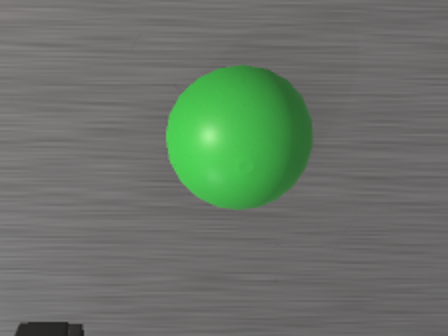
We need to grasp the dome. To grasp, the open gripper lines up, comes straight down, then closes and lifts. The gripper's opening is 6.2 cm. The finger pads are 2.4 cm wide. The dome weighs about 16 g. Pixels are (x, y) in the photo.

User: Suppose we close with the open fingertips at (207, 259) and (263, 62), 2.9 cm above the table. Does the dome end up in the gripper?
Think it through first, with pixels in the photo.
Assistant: Way in: clear.
Between the pads: nothing. They close 0.6 cm short of it.
Answer: No
